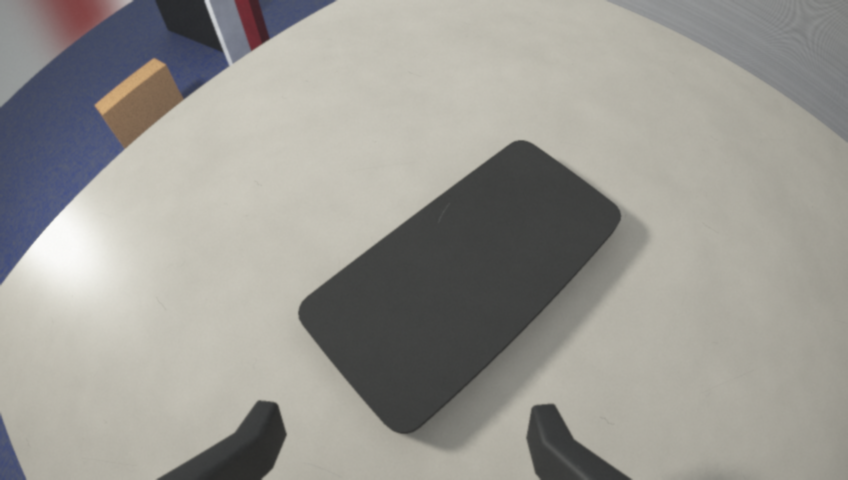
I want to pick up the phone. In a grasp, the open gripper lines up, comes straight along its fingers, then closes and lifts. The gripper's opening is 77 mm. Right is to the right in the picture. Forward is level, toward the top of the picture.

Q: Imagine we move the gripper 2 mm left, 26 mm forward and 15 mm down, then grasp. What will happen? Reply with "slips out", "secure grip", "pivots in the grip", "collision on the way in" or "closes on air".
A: closes on air

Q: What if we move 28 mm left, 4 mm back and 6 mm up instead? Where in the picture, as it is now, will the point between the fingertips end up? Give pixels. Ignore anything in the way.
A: (306, 433)

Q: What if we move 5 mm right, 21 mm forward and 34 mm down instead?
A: (423, 384)

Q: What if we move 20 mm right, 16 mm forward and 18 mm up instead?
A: (471, 361)

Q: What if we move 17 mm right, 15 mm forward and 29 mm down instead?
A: (455, 396)

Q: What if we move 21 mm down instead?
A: (407, 433)

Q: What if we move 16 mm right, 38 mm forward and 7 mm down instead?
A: (451, 320)

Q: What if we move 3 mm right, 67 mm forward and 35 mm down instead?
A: (418, 280)

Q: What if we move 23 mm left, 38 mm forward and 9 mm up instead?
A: (331, 302)
